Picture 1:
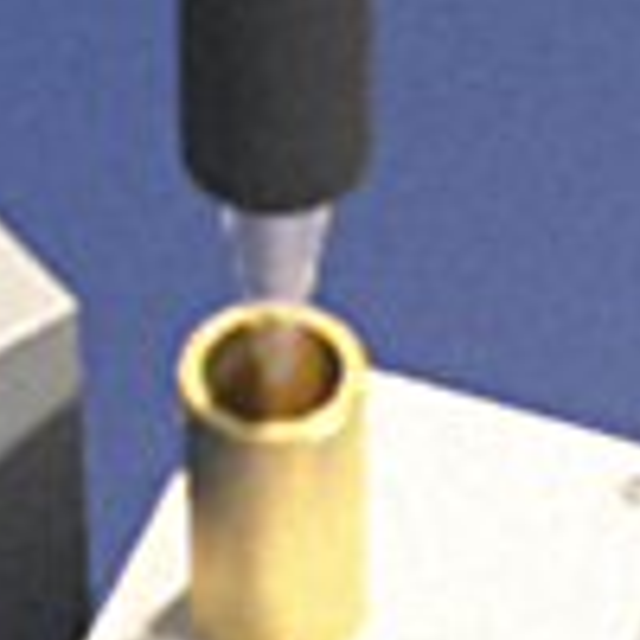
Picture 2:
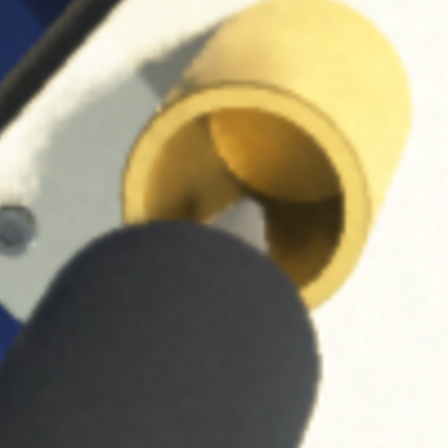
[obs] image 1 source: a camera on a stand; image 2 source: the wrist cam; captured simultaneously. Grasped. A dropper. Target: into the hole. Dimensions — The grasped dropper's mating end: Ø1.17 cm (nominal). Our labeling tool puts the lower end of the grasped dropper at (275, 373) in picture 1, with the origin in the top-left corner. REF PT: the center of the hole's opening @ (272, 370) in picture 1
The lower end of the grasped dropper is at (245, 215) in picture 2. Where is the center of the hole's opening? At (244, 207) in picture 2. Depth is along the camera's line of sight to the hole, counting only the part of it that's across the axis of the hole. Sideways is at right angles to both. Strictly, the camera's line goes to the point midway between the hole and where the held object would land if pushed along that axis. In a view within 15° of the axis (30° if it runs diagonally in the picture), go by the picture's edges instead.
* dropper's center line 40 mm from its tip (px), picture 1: (275, 81)
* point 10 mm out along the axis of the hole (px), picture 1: (270, 297)
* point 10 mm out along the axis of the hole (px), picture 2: (224, 242)
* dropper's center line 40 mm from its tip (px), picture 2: (155, 405)
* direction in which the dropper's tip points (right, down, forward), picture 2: [0.01, -0.41, 0.91]
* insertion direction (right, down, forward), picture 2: [0.01, -0.38, 0.93]
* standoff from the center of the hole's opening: 0 mm
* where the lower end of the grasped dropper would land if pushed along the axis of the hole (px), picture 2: (246, 215)
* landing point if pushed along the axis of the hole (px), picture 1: (275, 374)
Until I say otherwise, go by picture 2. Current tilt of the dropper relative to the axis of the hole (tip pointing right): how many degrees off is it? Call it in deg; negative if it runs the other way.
-1
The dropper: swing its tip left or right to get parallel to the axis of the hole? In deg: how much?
right, 1°
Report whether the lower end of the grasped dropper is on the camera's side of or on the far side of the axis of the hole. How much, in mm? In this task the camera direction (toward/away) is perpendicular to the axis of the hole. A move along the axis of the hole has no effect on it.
0 mm
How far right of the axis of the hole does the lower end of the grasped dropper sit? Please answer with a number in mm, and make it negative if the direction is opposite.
0
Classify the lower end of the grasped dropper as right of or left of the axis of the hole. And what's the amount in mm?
0 mm
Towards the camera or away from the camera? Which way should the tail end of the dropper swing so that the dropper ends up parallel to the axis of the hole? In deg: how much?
towards, 2°
